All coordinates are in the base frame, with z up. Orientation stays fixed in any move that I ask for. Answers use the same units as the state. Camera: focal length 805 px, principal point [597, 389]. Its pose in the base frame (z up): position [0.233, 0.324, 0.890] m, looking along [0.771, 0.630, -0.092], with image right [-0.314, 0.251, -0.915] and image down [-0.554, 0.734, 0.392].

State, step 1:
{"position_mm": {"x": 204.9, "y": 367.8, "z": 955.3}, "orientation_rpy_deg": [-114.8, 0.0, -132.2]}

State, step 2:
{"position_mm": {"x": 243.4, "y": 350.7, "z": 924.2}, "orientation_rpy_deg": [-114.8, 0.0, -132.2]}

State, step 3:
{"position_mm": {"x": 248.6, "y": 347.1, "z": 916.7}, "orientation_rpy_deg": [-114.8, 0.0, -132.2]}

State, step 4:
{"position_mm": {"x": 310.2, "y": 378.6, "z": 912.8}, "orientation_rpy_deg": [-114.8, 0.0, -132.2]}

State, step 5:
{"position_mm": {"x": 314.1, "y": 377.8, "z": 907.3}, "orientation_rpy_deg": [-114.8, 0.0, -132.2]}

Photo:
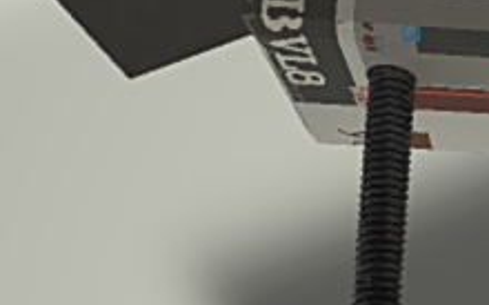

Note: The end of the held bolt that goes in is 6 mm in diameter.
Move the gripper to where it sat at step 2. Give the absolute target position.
{"x": 243.4, "y": 350.7, "z": 924.2}
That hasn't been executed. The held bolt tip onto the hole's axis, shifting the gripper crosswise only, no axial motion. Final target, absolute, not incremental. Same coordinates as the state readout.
{"x": 314.1, "y": 377.8, "z": 907.4}
